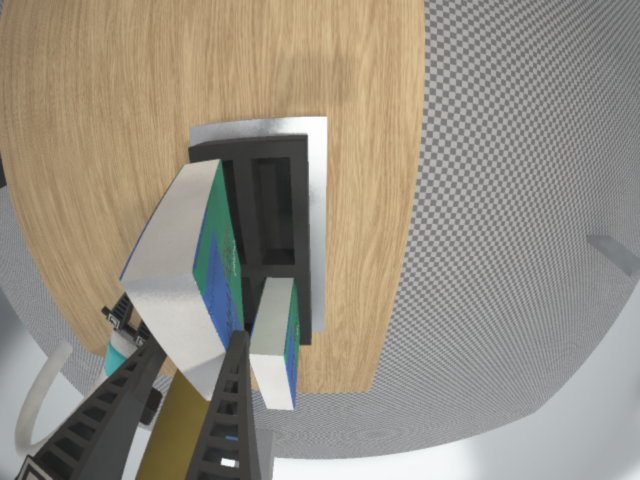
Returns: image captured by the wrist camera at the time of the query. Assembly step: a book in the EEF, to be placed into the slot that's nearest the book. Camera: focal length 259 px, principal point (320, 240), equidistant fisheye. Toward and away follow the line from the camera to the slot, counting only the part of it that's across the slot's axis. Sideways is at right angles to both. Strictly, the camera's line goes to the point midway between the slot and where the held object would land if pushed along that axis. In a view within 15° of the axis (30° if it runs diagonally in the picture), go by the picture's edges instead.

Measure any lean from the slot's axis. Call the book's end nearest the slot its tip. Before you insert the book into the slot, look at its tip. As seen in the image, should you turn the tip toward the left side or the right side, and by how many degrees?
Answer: The right side, 15 degrees
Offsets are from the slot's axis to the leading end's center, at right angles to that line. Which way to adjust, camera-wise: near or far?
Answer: Far.
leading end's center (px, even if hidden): (213, 220)
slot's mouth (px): (222, 216)
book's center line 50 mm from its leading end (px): (205, 269)
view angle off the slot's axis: 31 degrees
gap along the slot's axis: 20 mm
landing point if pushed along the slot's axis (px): (223, 209)
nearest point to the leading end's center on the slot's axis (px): (213, 228)
